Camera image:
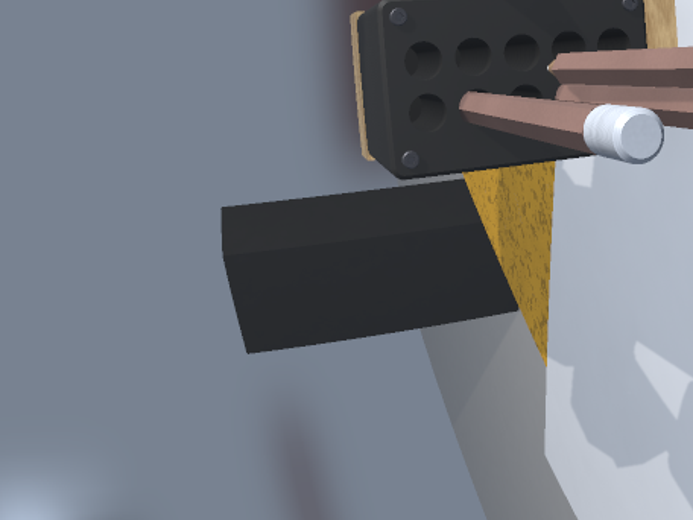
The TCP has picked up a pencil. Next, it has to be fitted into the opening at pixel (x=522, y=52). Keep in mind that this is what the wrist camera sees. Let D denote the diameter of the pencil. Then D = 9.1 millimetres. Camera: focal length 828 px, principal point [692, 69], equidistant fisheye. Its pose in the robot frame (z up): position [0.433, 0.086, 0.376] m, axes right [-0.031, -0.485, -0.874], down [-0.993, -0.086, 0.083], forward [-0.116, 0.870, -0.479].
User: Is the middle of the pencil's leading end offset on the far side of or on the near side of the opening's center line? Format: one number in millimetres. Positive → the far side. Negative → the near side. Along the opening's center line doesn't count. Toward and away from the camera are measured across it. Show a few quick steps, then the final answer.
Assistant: Leading end at [548, 68], opening at [522, 52]
Gap along the axis ≈ 6.6 mm
Pushed straight in, it lands at [540, 68]
Its miss has a component of 18.2 px to the far side
Scale that way ≈ 3.36 px/mm
Offset = 18.2 / 3.36 = 5.4 mm
Answer: +5.4

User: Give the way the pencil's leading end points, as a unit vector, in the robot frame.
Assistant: [-0.08, 0.99, 0.06]

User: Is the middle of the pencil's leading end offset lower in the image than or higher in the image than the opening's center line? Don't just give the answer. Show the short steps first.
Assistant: Leading end at [548, 68], opening at [522, 52]
Gap along the axis ≈ 6.6 mm
Pushed straight in, it lands at [540, 68]
Its miss has a component of 16.2 px toward the bottom of the picture
Scale that way ≈ 3.55 px/mm
Offset = 16.2 / 3.55 = 4.6 mm
Answer: Lower

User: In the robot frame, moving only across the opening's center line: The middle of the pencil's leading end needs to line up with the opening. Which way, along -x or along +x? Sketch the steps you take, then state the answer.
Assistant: Move toward the bottom of the picture ≈ -4.6 mm, along [-1.00, -0.09, 0.04]
Move to the far side ≈ -5.4 mm, along [-0.04, 0.00, -1.00]
x: -4.6 × -1.0 + -5.4 × -0.04 = 4.8 mm
Answer: +x

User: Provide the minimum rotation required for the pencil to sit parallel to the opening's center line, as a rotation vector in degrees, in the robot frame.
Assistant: [-3, 0, 0]

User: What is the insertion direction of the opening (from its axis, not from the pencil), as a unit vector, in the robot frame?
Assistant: [-0.09, 1.00, 0.00]

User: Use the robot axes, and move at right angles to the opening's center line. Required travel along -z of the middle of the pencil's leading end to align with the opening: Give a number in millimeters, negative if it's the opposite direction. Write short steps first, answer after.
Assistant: Move toward the bottom of the picture ≈ -4.6 mm, along [-1.00, -0.09, 0.04]
Move to the far side ≈ -5.4 mm, along [-0.04, 0.00, -1.00]
z: -4.6 × 0.04 + -5.4 × -1.0 = 5.2 mm
Answer: -5.2

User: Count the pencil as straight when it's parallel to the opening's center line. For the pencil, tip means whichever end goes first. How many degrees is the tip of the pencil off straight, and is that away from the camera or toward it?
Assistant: 3°, toward the camera

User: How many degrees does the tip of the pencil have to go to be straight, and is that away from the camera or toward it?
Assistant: 3°, away from the camera

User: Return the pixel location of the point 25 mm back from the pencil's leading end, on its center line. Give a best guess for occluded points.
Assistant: [585, 67]

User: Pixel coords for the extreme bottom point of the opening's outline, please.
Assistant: [522, 71]

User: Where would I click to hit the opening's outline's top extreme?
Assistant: [521, 34]

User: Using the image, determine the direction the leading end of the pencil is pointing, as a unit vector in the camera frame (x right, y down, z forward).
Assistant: [-0.53, 0.00, 0.85]

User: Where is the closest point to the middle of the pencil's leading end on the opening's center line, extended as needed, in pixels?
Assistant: [529, 52]
